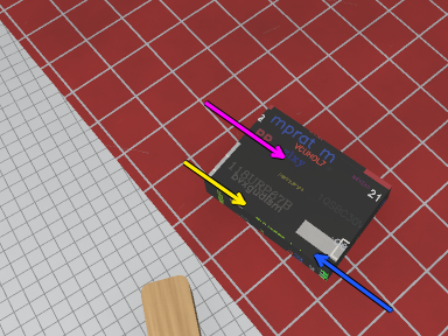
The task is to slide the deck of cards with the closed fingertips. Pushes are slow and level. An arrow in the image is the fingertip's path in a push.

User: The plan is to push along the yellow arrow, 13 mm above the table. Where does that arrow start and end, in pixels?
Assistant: From (185, 162) to (243, 203)

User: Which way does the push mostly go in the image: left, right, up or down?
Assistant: right

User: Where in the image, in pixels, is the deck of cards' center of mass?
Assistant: (297, 188)

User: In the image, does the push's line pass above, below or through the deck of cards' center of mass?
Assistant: Below it

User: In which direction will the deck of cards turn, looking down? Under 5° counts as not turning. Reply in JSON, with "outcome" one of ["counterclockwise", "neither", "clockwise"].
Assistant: {"outcome": "counterclockwise"}
